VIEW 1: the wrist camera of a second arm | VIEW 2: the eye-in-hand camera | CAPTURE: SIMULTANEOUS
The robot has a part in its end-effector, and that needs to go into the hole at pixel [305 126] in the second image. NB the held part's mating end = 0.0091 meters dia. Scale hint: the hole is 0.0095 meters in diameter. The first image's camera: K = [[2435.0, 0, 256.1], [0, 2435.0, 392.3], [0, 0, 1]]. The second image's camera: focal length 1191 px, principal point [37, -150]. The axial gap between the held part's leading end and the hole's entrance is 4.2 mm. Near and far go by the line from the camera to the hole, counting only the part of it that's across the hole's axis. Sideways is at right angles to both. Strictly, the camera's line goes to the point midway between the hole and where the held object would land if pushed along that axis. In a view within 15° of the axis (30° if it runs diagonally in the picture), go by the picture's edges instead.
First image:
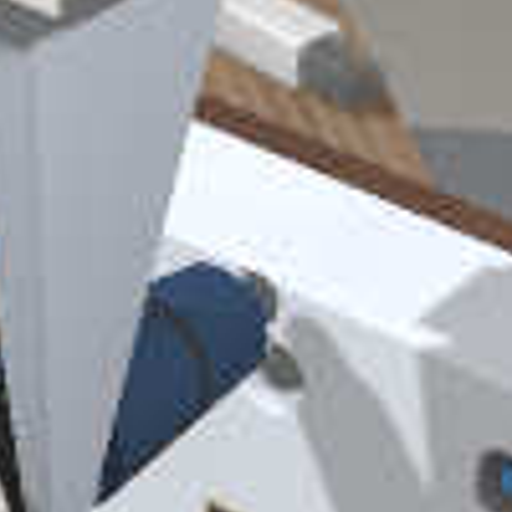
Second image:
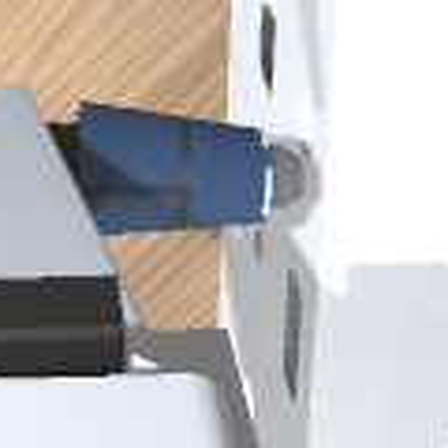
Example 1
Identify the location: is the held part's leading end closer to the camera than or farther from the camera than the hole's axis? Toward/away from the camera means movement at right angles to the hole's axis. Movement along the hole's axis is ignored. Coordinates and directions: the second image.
closer
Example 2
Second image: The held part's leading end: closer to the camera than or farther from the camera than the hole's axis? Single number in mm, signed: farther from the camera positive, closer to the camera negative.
-11.1
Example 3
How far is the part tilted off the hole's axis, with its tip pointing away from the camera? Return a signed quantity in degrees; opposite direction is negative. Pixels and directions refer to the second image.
+1
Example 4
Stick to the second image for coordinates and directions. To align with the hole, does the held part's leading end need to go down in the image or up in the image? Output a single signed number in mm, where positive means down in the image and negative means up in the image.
-7.3
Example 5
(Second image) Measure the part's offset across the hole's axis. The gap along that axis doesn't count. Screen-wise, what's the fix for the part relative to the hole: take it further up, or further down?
Take it further up on the screen.
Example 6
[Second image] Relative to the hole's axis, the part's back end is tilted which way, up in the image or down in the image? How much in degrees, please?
up, 4°
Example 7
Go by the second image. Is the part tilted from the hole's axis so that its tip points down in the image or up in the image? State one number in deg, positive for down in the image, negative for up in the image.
+4
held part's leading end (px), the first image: [258, 295]
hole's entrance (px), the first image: [269, 375]
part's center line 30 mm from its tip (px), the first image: [69, 414]
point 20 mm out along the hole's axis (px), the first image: [162, 456]
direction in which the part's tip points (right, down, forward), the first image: [0.64, -0.43, 0.64]
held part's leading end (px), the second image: [299, 177]
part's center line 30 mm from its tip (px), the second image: [92, 168]
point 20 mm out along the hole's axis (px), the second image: [176, 130]
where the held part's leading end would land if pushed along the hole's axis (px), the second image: [328, 176]
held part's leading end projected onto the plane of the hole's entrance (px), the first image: [280, 279]
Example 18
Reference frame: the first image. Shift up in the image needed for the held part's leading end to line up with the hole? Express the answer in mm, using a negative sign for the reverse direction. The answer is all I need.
-8.0
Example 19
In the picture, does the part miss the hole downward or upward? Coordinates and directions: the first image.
It misses upward in the picture.
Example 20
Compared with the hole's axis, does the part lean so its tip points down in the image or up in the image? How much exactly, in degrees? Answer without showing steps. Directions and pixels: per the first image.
down, 3°
